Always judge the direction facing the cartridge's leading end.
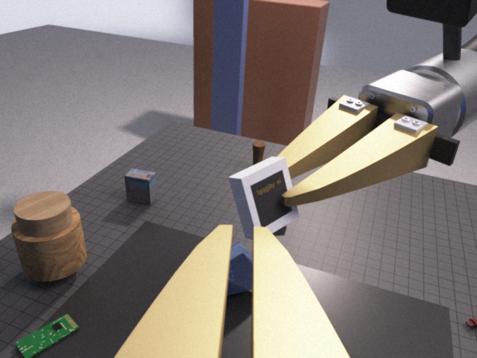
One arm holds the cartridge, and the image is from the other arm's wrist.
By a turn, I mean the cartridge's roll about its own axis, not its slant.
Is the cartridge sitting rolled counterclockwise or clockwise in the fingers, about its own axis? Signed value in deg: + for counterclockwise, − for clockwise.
22.0
